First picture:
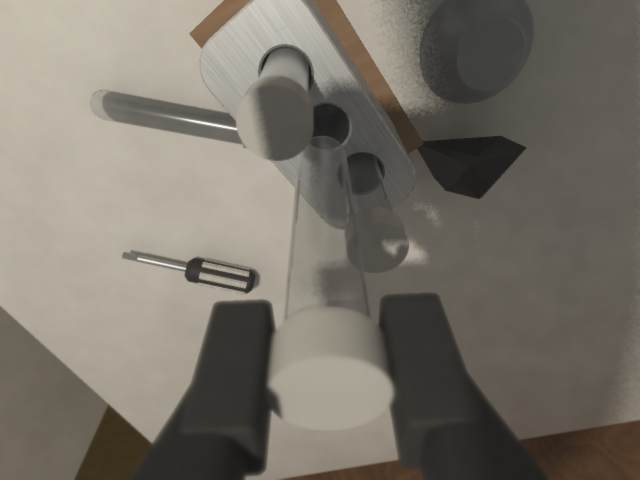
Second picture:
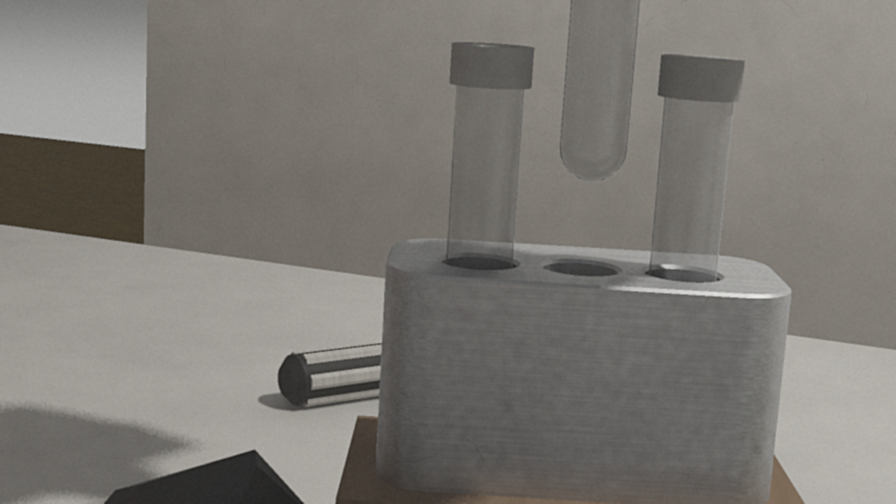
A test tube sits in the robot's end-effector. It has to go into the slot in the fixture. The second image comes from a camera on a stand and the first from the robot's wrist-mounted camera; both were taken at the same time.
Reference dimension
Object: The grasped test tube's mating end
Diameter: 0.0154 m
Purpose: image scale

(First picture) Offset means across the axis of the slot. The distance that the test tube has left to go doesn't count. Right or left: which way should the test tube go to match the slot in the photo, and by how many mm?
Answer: Right, 2.1 mm
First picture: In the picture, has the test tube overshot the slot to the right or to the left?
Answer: It has overshot to the left.
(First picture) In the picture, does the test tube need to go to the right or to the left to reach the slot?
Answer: It needs to go to the right.
